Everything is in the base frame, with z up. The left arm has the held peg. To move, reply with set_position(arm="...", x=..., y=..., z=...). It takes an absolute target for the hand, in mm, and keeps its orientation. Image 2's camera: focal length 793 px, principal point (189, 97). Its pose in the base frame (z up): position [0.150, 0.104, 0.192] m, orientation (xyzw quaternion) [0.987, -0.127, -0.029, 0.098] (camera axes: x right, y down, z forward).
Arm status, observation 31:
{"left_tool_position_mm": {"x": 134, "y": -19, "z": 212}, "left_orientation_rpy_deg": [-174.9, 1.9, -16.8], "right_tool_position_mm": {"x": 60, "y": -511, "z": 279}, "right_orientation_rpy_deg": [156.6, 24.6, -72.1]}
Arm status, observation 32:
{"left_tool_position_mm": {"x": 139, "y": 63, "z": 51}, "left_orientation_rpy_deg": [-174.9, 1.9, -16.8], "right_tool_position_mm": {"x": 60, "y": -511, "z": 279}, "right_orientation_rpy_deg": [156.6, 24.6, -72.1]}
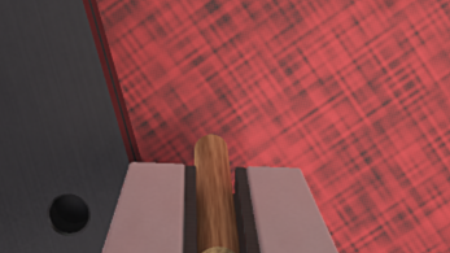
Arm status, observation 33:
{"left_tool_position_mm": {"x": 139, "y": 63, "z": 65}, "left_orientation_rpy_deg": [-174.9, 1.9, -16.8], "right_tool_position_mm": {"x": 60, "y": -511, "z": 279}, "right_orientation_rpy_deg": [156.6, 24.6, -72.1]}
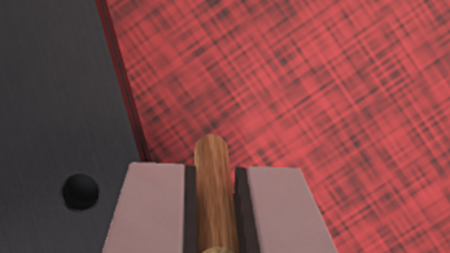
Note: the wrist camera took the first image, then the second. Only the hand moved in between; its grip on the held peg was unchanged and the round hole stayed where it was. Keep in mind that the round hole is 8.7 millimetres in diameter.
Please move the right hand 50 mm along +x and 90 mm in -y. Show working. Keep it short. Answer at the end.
Now at {"x": 60, "y": -511, "z": 279}
Move by {"x": 50, "y": -90, "z": 0}
x: 60 + 50 = 110
y: -511 - 90 = -601
z: 279 + 0 = 279
So: set_position(arm="right", x=110, y=-601, z=279)

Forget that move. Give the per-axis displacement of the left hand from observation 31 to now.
{"x": 5, "y": 82, "z": -147}

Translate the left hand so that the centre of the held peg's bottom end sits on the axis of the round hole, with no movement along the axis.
set_position(arm="left", x=105, y=53, z=65)

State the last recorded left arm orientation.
[-174.9, 1.9, -16.8]
